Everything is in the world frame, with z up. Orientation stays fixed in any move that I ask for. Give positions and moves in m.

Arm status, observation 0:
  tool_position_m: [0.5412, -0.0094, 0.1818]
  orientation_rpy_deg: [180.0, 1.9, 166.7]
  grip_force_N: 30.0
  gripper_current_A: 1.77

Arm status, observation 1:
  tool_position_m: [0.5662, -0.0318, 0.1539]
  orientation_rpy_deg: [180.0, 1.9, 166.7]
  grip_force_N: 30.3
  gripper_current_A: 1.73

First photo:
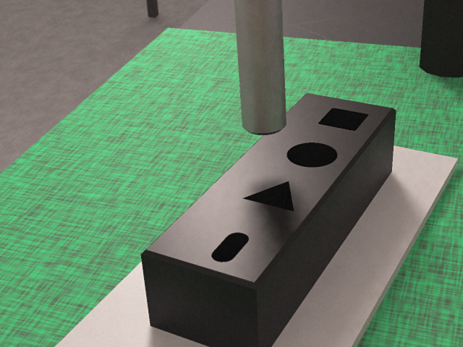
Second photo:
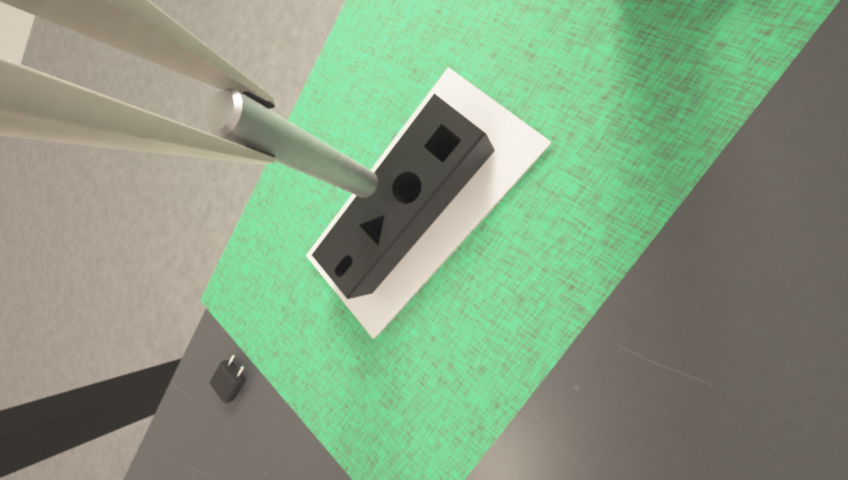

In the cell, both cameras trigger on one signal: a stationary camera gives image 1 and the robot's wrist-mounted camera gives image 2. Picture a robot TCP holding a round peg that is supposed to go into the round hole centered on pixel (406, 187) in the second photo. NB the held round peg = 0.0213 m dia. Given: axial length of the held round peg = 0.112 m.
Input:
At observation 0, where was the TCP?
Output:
[0.5412, -0.0094, 0.1818]
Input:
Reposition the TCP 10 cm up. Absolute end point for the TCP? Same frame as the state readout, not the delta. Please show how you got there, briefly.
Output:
Now at [0.5662, -0.0318, 0.1539]
Move by [0.0000, 0.0000, 0.1000]
x: 0.5662 + 0.0000 = 0.5662
y: -0.0318 + 0.0000 = -0.0318
z: 0.1539 + 0.1000 = 0.2539
Final answer: [0.5662, -0.0318, 0.2539]
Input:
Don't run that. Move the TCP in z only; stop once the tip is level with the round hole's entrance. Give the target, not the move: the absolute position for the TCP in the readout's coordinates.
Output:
[0.5662, -0.0318, 0.1350]
